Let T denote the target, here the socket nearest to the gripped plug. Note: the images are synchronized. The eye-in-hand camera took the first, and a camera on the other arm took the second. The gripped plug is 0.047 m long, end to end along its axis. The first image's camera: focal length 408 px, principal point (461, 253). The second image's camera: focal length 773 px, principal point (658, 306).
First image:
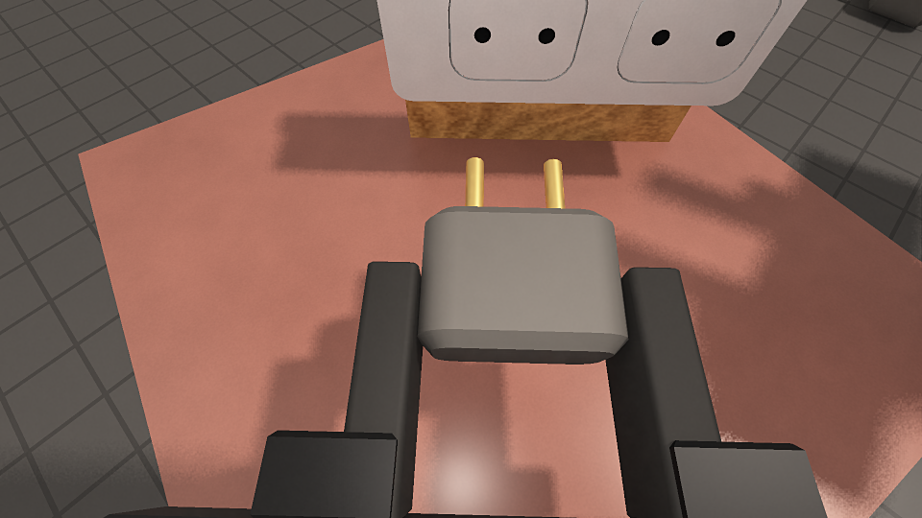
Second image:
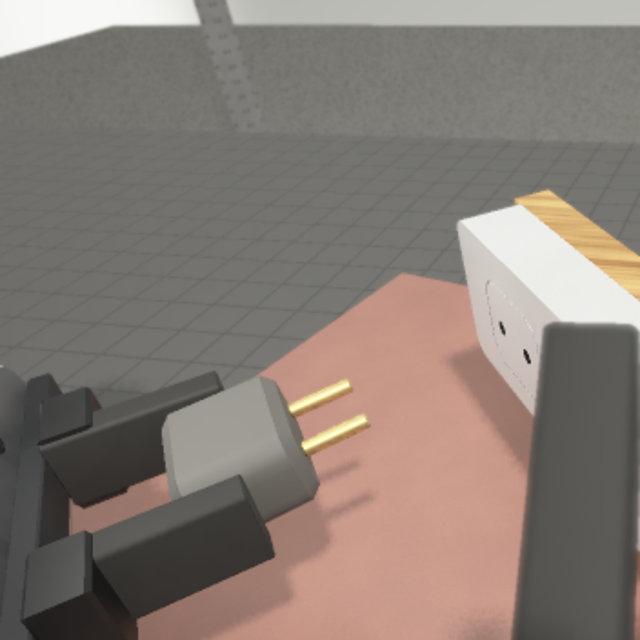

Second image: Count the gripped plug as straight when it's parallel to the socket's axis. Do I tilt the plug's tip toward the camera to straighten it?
No.
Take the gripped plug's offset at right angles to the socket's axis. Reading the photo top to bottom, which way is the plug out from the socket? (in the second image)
Toward the bottom
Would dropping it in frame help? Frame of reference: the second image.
No
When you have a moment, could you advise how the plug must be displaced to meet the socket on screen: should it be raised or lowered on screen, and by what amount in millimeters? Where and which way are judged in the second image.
Raised, 1.4 mm
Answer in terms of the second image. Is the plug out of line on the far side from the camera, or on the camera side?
On the far side from the camera, 3.2 mm.
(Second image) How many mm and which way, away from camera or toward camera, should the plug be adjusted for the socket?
3.2 mm toward the camera.
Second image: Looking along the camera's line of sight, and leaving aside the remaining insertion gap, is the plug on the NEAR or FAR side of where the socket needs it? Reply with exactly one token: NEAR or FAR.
FAR
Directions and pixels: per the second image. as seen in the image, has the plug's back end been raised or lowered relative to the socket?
it's been lowered.
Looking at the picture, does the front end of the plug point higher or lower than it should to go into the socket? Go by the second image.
higher
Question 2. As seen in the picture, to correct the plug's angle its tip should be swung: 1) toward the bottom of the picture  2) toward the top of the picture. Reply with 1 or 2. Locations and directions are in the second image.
1
